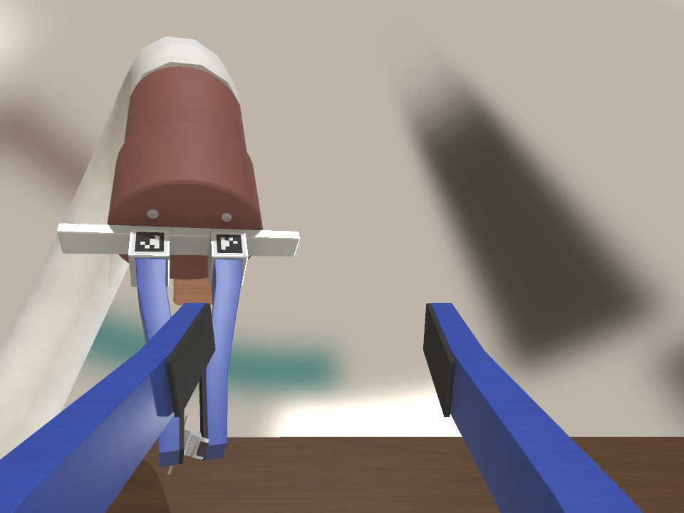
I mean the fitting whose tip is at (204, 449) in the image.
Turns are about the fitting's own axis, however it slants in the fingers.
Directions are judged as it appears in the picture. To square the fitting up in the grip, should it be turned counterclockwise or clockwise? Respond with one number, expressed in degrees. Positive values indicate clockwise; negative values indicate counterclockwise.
-19
